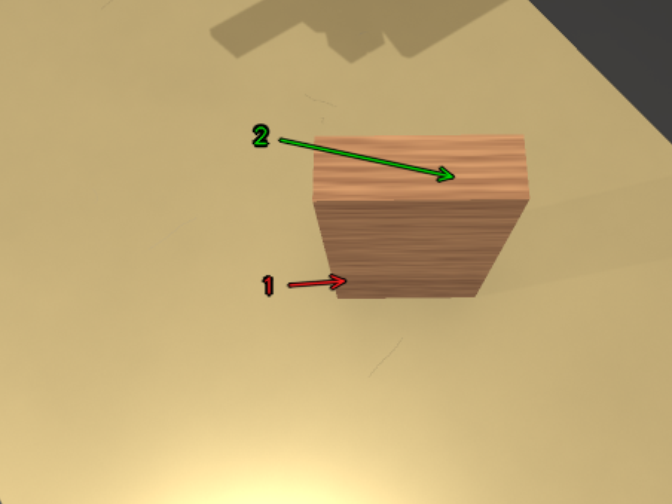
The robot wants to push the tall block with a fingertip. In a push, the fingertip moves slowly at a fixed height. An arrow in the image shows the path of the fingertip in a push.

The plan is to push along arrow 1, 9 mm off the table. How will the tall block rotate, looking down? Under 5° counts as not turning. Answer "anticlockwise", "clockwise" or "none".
none
